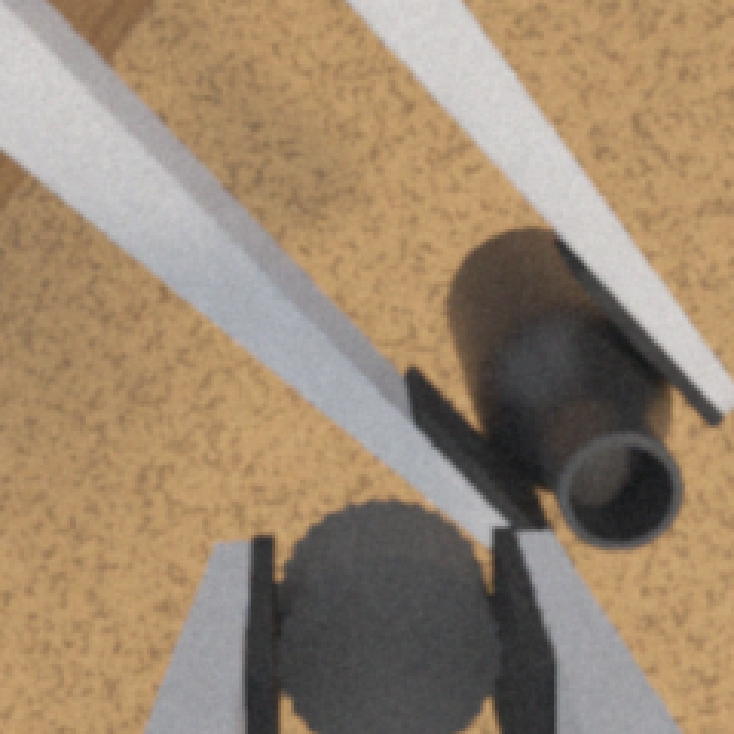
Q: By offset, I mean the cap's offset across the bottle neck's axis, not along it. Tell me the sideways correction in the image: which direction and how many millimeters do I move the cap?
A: Right, 24.7 mm
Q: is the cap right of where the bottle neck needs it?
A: no
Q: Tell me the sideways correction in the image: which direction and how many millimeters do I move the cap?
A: Right, 24.7 mm
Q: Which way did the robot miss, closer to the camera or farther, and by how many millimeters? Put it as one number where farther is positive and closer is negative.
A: -8.2 mm
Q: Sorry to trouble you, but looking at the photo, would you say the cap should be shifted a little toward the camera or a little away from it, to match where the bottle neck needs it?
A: away
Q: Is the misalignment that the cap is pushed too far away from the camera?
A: No
